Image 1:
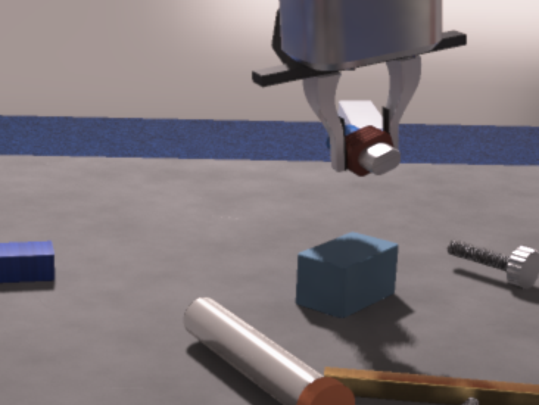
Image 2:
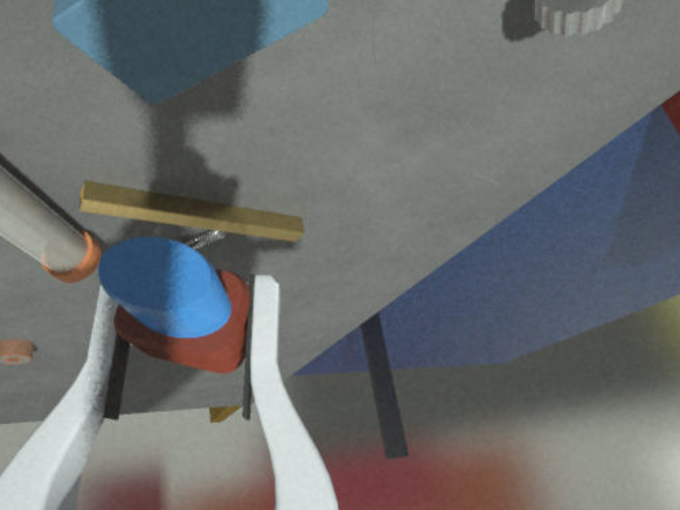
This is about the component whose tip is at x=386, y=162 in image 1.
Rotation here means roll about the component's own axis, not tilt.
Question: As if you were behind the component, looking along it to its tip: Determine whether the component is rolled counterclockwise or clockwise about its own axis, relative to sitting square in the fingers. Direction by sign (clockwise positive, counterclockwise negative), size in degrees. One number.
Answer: +13
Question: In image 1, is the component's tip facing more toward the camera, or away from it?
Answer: toward
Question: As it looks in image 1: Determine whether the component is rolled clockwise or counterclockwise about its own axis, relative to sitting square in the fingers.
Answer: counterclockwise
